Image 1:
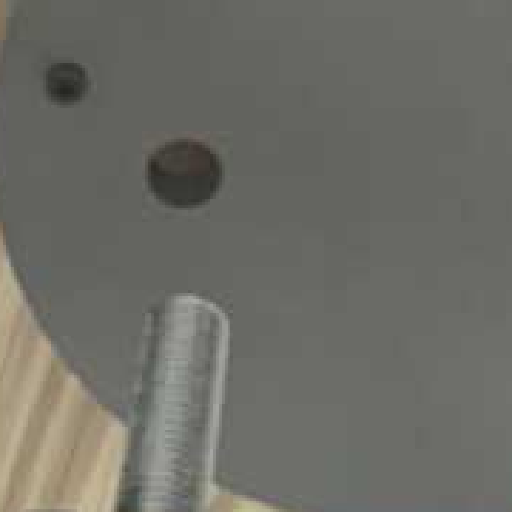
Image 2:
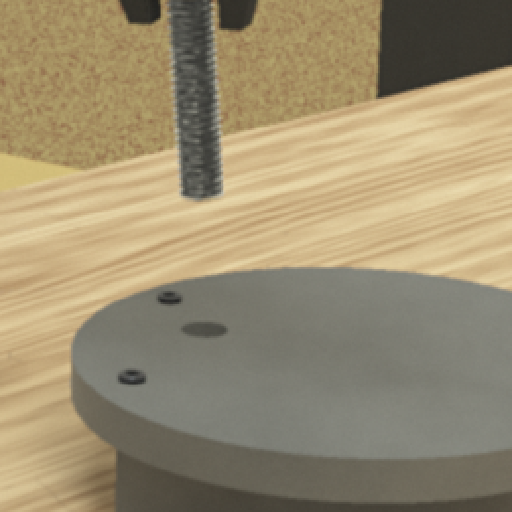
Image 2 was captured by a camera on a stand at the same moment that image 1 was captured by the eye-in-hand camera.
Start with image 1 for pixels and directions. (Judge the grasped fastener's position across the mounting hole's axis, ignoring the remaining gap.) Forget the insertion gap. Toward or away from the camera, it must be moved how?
Toward the camera
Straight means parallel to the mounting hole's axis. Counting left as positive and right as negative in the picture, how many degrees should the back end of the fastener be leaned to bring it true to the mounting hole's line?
-4.9°
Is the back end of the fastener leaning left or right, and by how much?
Left, 4.9°
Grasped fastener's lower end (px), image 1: (187, 328)
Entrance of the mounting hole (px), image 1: (184, 174)
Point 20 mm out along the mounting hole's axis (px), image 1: (184, 272)
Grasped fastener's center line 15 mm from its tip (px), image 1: (173, 424)
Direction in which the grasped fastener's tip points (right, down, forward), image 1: [0.10, -0.38, 0.92]
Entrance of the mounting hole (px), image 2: (204, 329)
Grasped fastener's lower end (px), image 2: (201, 195)
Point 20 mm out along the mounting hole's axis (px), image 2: (207, 220)
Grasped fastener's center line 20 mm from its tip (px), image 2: (194, 80)
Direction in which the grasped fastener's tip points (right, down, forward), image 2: [0.02, 0.94, 0.35]
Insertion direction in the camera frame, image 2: [-0.06, 0.93, 0.36]
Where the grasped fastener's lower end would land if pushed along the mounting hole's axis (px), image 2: (198, 334)
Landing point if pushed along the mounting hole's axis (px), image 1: (186, 198)
